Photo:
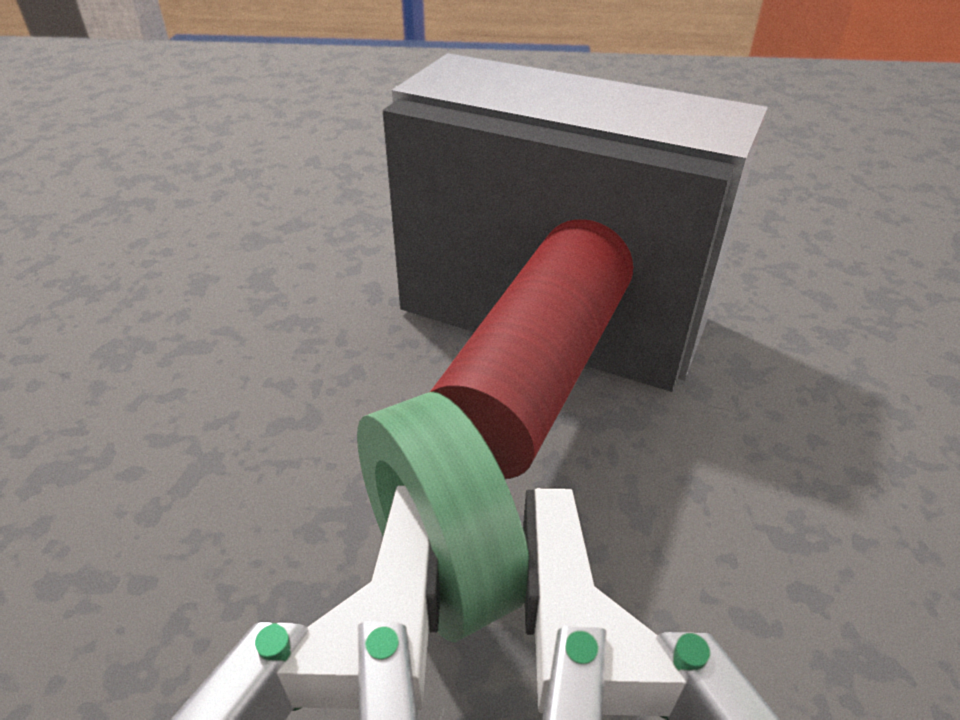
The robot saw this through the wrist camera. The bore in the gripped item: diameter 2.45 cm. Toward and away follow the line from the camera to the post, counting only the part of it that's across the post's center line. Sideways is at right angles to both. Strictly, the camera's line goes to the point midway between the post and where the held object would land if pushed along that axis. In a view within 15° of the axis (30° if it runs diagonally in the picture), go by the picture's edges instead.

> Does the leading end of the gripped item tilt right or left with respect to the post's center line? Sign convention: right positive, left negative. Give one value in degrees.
33

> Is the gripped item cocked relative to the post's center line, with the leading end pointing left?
No

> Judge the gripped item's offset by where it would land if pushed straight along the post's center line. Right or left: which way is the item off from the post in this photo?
It's off to the right.

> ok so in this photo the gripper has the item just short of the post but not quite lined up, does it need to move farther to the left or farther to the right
farther to the left

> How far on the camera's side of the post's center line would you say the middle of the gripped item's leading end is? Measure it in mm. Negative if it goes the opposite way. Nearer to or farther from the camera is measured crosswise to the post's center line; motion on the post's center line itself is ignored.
-1

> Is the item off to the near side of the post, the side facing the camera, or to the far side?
far

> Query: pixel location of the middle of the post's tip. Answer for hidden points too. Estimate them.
(476, 434)

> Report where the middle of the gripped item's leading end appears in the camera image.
(467, 499)

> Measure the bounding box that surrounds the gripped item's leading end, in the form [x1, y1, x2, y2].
[416, 391, 531, 608]

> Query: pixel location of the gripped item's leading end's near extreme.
(488, 447)

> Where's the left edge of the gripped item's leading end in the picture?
(418, 403)

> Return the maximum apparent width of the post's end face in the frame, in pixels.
125

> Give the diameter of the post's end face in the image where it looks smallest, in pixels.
77

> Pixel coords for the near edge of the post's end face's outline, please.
(496, 399)

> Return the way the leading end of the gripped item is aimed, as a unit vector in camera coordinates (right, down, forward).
[0.86, -0.31, 0.40]

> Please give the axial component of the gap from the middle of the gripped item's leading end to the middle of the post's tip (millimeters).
12

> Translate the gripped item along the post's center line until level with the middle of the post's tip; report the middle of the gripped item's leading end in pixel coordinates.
(495, 452)
